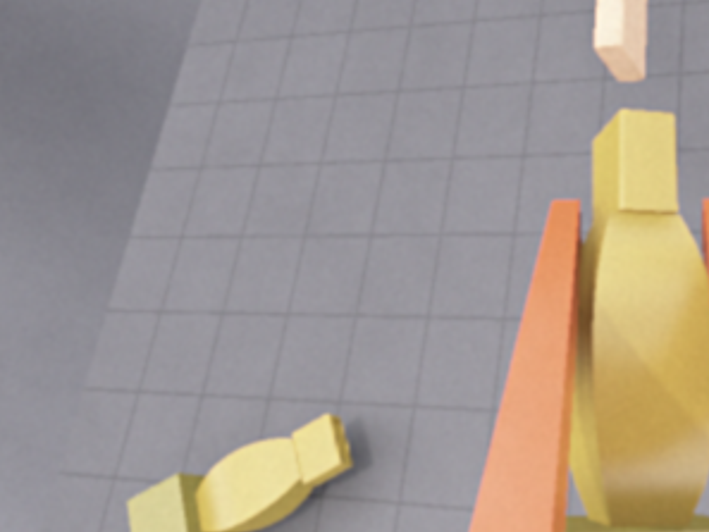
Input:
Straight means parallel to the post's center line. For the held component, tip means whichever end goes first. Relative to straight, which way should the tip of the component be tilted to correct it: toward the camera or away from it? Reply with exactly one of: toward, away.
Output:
away
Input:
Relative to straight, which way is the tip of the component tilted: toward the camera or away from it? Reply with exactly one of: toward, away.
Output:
toward
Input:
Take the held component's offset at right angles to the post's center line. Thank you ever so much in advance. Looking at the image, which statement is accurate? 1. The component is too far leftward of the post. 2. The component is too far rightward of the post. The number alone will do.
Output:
2
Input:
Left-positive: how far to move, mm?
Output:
2 mm
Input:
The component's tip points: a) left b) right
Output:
a
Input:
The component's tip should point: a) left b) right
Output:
b
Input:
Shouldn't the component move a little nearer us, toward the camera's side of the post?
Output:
Yes
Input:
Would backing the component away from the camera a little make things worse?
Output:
Yes
